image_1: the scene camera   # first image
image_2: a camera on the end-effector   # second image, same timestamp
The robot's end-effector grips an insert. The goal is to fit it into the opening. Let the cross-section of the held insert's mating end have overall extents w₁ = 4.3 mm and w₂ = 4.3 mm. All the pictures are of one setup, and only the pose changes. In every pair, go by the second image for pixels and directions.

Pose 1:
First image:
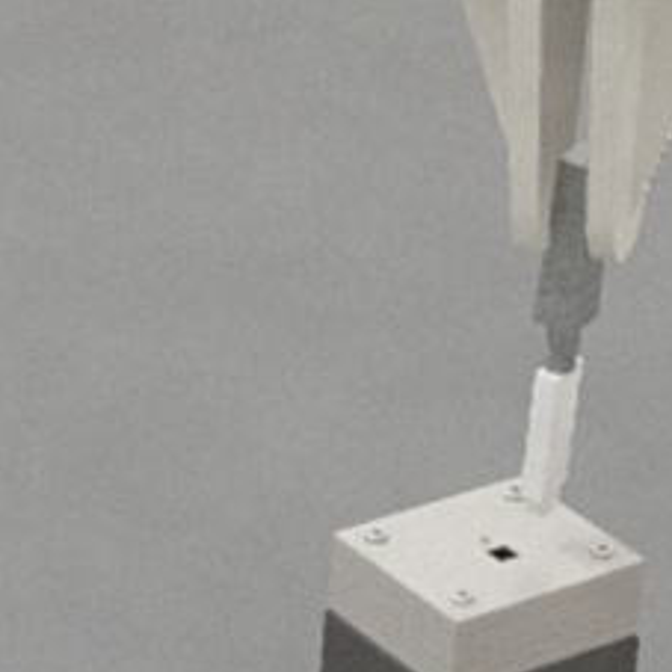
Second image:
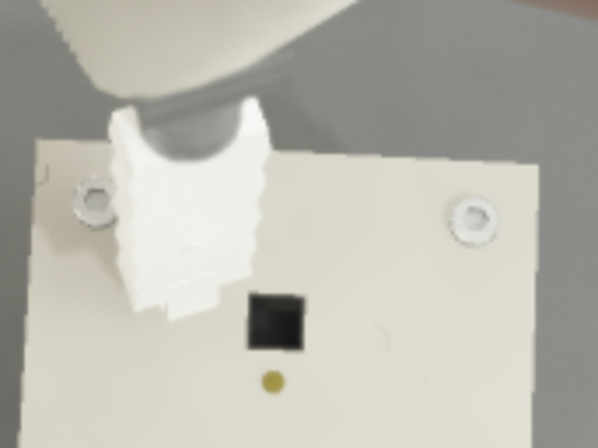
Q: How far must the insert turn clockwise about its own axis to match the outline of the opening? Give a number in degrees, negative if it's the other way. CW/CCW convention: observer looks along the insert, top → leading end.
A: 22
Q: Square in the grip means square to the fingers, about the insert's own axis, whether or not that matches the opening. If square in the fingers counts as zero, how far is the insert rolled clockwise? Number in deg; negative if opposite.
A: 14
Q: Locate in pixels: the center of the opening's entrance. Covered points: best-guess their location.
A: (276, 322)
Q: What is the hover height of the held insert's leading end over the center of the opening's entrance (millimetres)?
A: 7.2 mm

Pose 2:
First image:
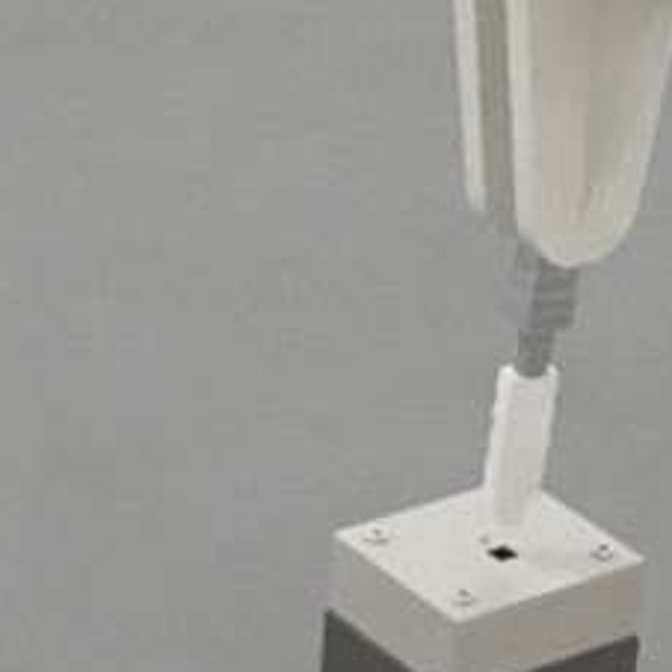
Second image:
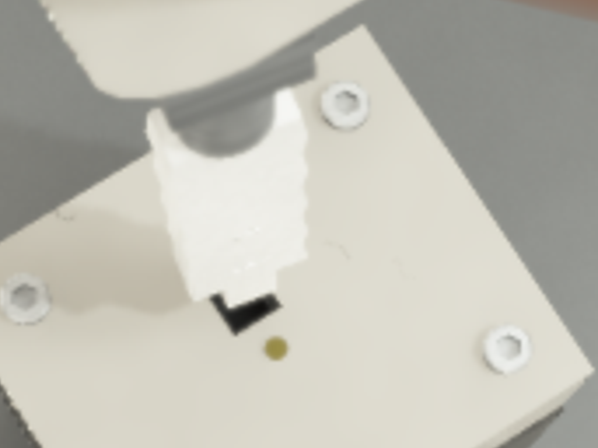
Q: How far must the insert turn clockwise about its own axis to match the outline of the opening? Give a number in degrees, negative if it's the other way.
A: -11
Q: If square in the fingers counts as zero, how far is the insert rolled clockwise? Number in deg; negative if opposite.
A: 11
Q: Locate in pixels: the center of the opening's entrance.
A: (242, 298)
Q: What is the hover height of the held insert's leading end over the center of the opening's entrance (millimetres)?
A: 6.9 mm
